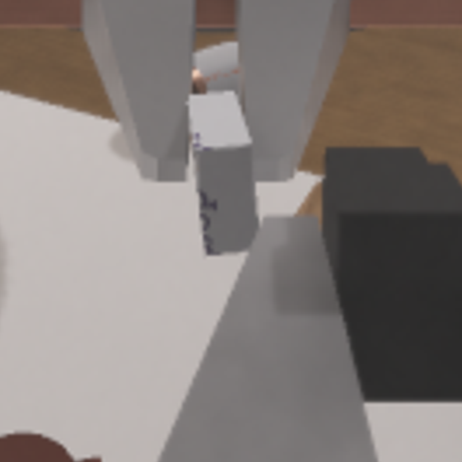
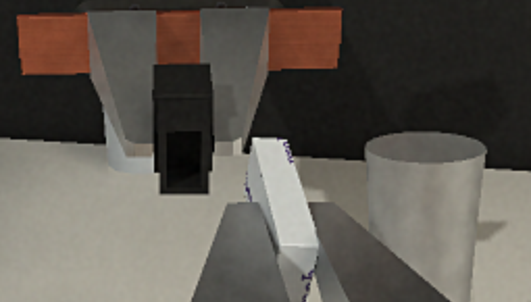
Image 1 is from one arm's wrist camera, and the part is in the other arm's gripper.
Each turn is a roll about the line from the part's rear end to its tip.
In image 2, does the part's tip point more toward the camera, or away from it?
Away
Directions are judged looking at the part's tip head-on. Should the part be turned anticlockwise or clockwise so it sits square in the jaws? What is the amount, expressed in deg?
5.6 degrees clockwise
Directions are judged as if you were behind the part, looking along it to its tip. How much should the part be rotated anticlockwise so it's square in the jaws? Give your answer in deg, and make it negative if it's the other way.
5.6
